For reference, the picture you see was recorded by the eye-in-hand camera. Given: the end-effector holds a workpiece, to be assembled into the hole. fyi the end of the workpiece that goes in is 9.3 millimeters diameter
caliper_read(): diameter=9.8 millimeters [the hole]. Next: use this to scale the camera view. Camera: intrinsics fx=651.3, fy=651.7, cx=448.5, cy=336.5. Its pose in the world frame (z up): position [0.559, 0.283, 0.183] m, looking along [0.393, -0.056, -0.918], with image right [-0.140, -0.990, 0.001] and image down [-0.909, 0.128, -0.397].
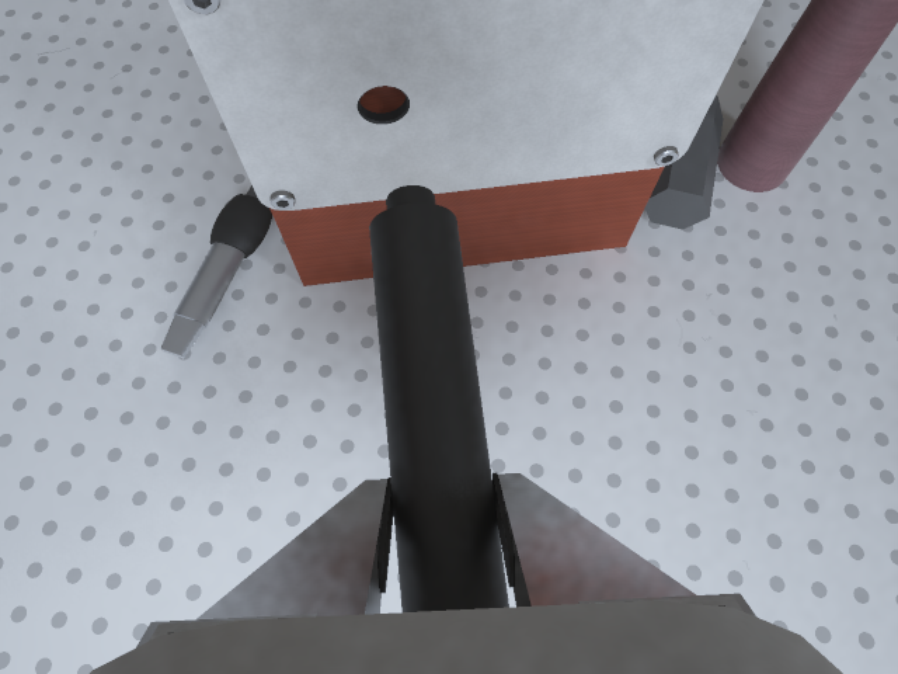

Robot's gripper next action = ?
Swing the workpiece's back end 4 deg to the near side, pivoting on its tip. Move the workpiece 2.7 mm left. Then slide it straight in.
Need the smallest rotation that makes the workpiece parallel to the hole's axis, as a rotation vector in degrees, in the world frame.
[0, 4, 1]
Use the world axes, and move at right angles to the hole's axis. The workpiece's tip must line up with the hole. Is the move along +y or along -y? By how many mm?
+y, 2.7 mm
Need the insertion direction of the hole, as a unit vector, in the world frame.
[1.00, 0.00, 0.00]
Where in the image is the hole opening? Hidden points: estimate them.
(383, 105)
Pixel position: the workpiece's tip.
(410, 198)
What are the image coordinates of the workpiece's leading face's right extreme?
(433, 195)
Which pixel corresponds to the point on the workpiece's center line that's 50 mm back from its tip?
(439, 464)
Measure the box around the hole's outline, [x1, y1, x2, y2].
[359, 87, 407, 122]
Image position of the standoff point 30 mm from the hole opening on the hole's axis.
(400, 231)
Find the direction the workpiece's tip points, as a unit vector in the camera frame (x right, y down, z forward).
[-0.12, -0.94, 0.32]
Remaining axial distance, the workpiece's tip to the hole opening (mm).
23.1 mm
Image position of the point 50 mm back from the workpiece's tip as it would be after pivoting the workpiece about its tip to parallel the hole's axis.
(447, 459)
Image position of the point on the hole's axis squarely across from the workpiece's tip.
(396, 200)
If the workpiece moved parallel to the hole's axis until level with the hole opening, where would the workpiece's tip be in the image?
(397, 103)
